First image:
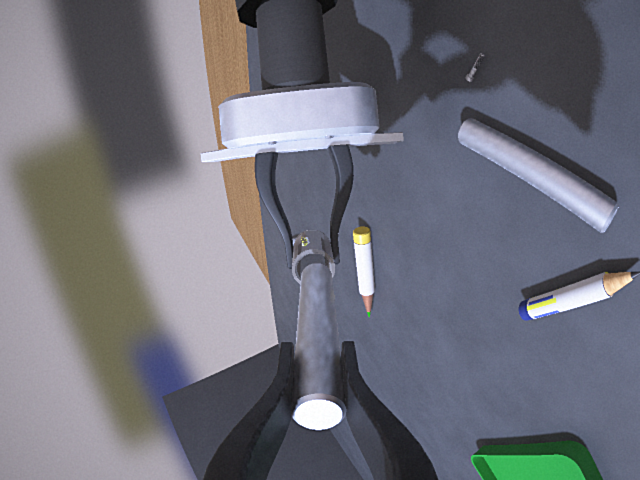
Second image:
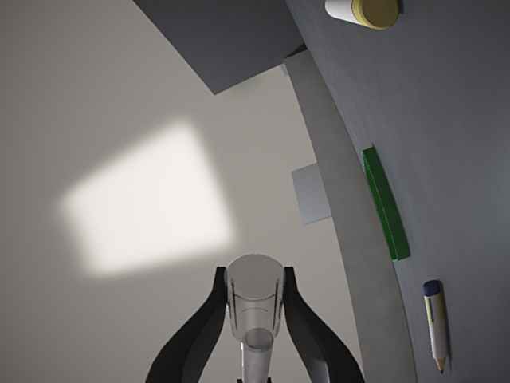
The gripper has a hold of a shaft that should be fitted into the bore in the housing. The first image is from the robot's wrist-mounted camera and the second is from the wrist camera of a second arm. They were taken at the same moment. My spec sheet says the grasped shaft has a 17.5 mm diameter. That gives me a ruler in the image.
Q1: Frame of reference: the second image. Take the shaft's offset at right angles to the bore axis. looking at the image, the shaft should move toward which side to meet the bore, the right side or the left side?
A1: the left side

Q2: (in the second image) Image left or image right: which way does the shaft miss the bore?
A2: Image right

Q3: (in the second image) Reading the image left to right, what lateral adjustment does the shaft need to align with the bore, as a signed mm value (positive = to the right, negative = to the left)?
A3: -1.6 mm

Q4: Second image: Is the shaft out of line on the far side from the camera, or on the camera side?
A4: On the camera side, 1.3 mm.
